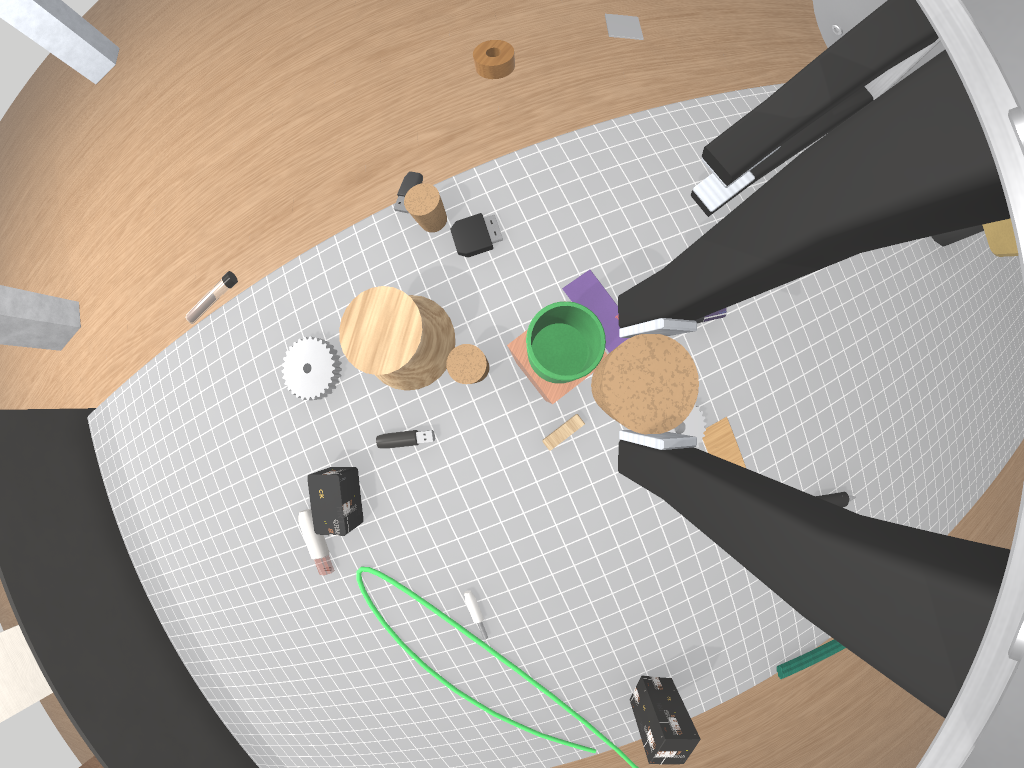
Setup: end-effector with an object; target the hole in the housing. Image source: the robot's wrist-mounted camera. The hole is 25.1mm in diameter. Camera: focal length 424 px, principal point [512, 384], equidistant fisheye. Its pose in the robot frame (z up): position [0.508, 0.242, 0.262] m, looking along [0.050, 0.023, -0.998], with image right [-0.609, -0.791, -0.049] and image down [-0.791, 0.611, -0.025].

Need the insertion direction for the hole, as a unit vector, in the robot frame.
[0.00, 0.00, -1.00]
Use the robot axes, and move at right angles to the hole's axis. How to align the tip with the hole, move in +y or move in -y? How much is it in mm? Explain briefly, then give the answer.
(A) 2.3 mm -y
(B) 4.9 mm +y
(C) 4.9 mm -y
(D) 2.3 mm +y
Move right ≈ -18.5 mm, along [-0.61, -0.79, 0.00]
Move down in the image ≈ -16.0 mm, along [-0.79, 0.61, 0.00]
y: -18.5 × -0.79 + -16.0 × 0.61 = 4.9 mm
So: B
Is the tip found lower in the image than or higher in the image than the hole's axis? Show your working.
Tip at [622, 385], hole at [566, 340]
Gap along the axis ≈ 7.3 mm
Pushed straight in, it lands at [618, 385]
Its miss has a component of 45.2 px down in the image
Scale that way ≈ 2.82 px/mm
Offset = 45.2 / 2.82 = 16.0 mm
So: lower
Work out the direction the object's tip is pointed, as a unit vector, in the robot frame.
[0.00, -0.02, -1.00]
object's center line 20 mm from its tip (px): [636, 384]
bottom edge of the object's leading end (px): [622, 417]
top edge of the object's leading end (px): [622, 353]
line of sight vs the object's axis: 12°
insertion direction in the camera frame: [0.05, 0.03, 1.00]
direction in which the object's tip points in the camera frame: [0.06, 0.01, 1.00]
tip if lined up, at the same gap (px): [568, 337]
